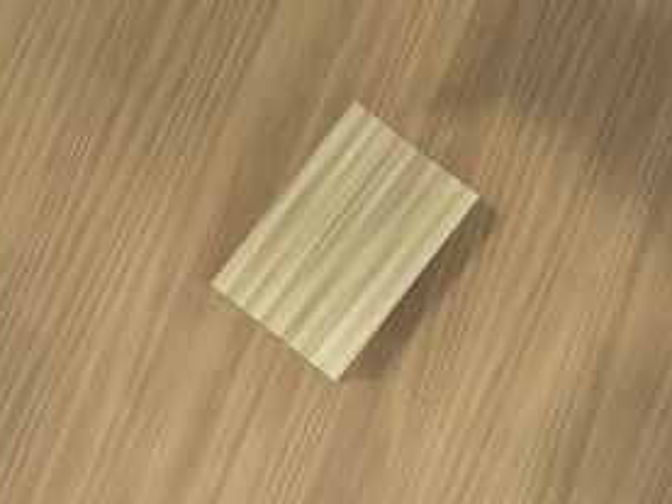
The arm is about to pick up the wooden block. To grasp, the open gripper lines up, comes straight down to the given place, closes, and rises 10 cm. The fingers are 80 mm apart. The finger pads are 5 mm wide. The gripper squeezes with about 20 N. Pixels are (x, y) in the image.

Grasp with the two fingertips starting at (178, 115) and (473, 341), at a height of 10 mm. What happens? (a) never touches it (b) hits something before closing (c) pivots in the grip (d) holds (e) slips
d
